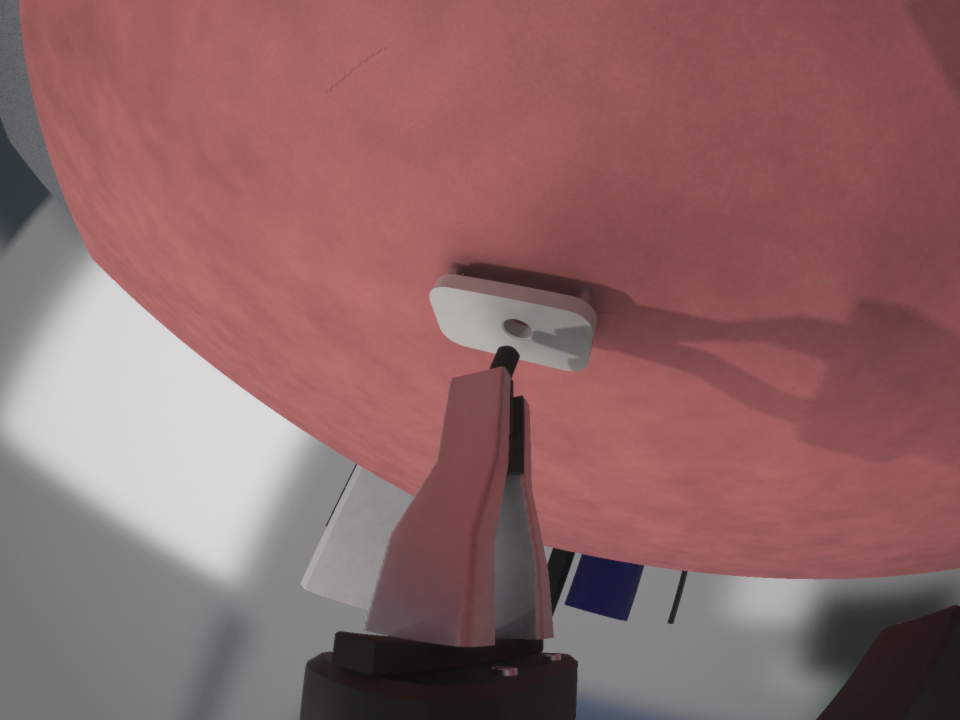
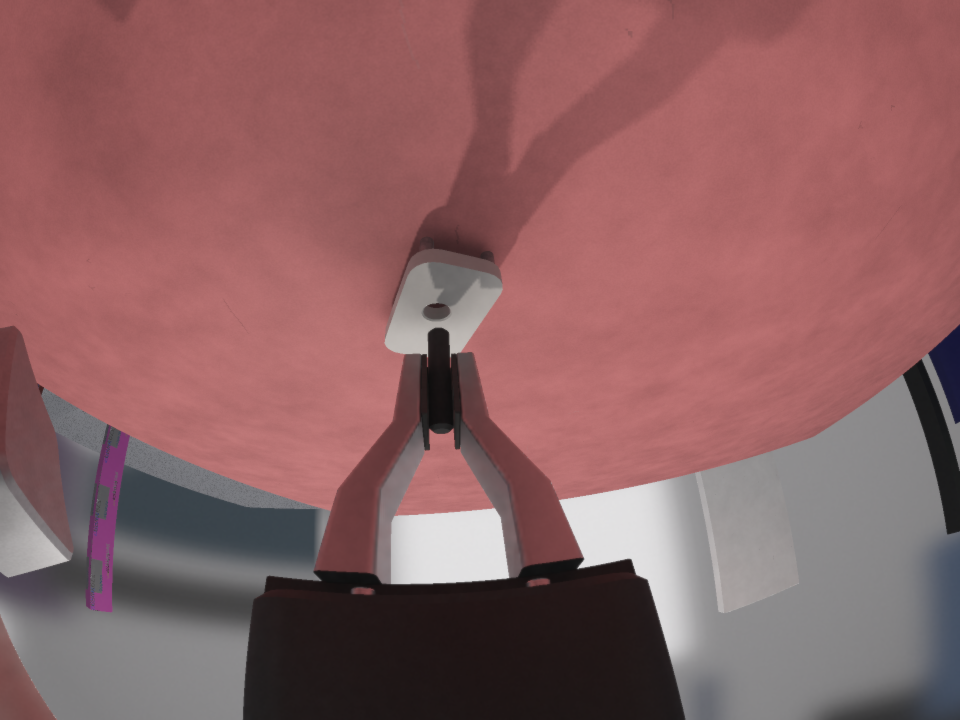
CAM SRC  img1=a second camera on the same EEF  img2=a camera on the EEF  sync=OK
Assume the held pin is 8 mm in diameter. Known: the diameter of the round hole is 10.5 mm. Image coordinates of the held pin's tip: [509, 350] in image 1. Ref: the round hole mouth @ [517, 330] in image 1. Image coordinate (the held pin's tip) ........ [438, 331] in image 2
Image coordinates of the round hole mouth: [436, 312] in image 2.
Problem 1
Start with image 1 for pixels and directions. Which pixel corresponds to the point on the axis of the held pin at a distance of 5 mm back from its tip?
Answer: [505, 362]

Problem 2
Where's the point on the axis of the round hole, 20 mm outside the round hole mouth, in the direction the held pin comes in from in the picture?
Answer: [498, 377]

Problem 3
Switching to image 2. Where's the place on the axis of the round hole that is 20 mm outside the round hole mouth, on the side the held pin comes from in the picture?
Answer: [437, 357]

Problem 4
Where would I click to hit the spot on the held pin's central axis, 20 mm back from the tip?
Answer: [439, 379]

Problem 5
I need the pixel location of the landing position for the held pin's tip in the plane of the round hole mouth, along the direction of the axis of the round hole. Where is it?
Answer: [438, 312]

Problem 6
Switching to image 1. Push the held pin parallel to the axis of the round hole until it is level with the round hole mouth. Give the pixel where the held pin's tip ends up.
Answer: [517, 330]
